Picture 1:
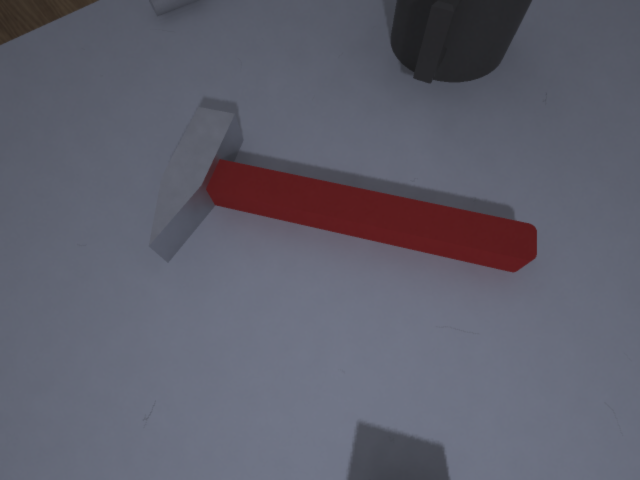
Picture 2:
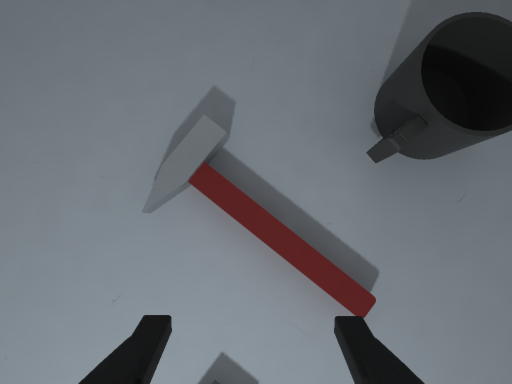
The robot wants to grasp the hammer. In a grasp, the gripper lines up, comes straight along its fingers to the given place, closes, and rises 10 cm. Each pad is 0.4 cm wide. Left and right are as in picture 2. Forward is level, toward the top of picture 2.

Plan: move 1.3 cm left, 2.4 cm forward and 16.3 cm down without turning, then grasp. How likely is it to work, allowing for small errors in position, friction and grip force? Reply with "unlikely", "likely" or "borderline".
unlikely

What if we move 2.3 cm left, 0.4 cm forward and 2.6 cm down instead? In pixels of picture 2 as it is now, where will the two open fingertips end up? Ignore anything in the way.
(134, 297) and (269, 298)

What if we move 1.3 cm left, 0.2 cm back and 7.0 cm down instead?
(177, 291) and (282, 292)
